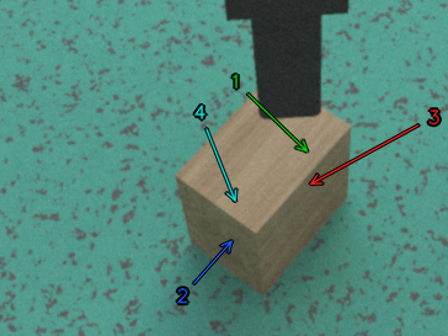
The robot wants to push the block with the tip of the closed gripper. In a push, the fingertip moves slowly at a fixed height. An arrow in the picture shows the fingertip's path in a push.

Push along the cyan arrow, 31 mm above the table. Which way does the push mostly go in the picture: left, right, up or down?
down

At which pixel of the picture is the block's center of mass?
[267, 187]

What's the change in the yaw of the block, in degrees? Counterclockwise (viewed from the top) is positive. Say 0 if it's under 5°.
35
